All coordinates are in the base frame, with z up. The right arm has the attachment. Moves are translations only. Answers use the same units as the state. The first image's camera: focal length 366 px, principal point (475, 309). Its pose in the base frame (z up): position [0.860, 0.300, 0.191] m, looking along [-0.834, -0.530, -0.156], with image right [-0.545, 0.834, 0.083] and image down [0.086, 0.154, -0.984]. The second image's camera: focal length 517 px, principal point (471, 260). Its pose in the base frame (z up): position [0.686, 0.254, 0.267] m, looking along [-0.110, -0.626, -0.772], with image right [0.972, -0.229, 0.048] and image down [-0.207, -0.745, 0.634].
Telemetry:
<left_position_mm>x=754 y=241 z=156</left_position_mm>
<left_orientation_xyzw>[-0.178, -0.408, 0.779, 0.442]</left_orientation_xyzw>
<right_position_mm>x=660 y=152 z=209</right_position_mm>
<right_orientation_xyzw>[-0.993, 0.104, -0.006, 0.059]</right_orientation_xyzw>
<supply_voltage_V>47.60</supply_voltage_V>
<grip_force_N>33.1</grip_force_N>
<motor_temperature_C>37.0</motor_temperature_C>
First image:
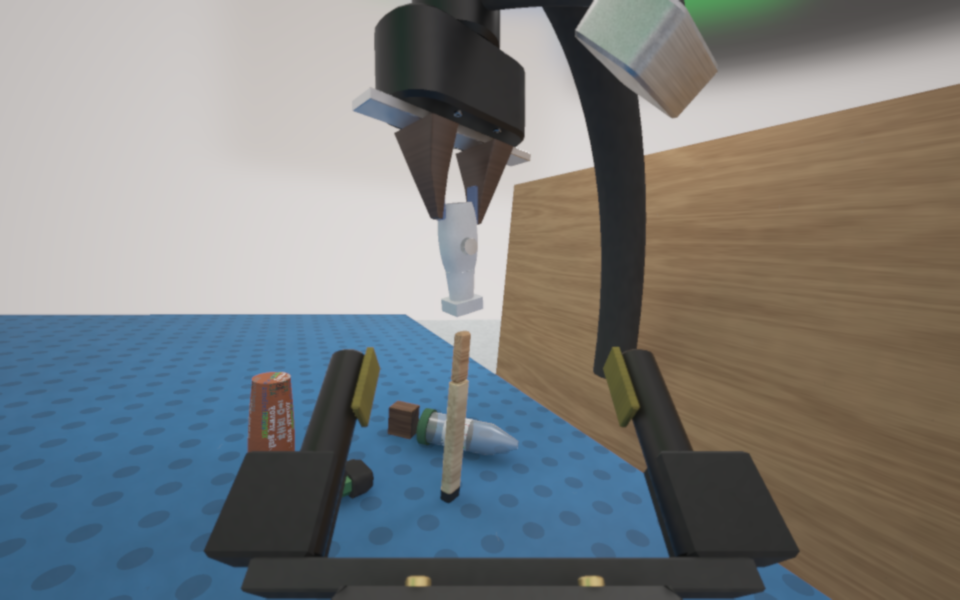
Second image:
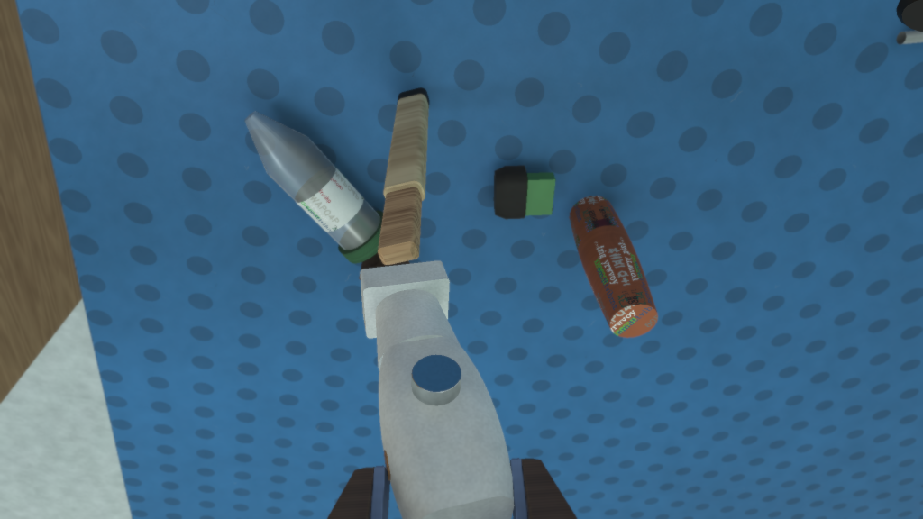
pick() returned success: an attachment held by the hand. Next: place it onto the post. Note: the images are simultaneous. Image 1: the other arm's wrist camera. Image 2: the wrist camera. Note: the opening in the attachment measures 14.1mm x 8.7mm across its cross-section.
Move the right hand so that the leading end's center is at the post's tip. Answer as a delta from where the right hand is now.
x=-2 y=0 z=-16
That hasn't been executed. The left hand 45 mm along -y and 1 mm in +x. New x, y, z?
x=755 y=196 z=156
